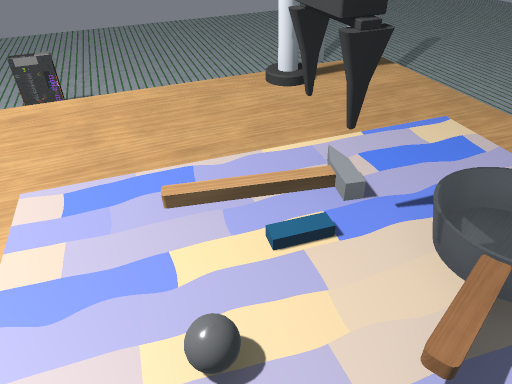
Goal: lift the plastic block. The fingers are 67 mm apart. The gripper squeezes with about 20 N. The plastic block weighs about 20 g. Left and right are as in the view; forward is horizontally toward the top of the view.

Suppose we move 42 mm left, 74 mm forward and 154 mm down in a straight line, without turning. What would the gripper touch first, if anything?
The hammer
